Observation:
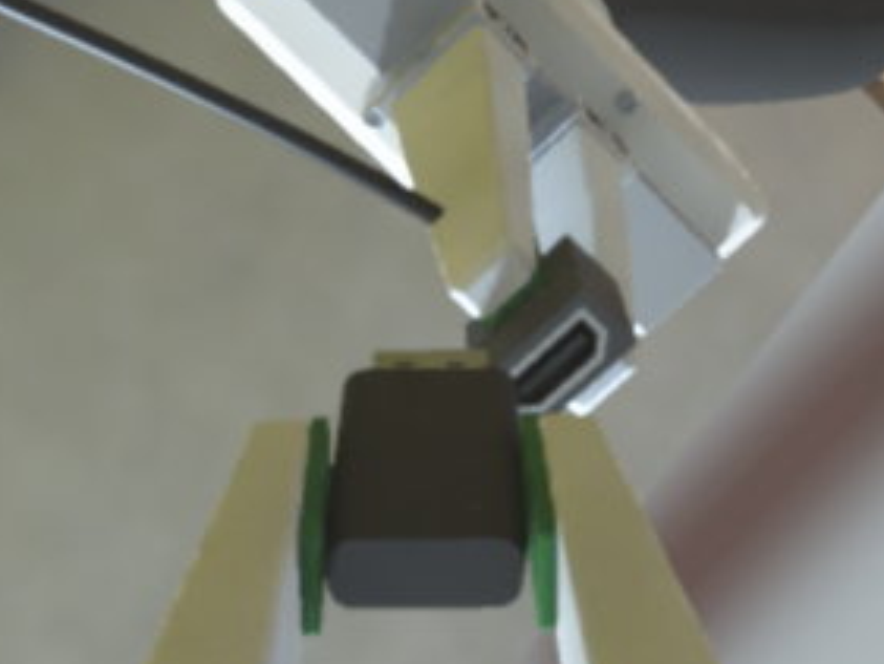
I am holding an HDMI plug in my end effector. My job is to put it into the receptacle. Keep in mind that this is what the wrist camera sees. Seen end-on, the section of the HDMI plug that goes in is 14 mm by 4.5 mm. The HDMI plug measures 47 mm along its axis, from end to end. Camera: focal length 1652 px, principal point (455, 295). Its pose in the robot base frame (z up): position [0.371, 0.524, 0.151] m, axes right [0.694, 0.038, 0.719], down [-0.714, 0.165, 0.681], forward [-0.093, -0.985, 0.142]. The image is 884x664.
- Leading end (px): (430, 365)
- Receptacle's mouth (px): (553, 367)
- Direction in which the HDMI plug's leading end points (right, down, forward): [0.00, -0.39, 0.92]
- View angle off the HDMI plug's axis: 26°
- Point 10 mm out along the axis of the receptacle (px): (560, 399)
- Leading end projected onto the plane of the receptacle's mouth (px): (430, 346)

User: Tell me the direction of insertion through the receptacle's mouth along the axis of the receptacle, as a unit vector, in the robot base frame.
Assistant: [0.15, -0.98, -0.13]

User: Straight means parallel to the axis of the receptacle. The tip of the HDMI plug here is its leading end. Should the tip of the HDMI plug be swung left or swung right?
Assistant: It should be swung left.

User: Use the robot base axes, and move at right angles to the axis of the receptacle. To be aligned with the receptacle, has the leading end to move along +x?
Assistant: Yes

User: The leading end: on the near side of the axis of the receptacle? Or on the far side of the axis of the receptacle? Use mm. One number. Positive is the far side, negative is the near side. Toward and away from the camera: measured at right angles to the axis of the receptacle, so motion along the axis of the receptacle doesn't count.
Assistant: -5.0

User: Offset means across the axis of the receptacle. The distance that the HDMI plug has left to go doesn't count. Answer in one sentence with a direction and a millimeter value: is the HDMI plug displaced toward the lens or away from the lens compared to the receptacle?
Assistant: It is displaced 5.0 mm toward the lens.

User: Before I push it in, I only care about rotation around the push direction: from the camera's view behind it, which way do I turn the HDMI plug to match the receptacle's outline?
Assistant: Counterclockwise

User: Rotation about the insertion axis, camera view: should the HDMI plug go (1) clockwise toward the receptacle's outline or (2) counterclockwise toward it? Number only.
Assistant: 2

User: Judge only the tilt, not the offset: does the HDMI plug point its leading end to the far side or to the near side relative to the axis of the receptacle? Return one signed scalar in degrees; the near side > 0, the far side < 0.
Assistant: 2

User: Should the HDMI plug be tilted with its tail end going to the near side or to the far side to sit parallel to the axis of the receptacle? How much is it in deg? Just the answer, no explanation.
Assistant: 2° to the near side
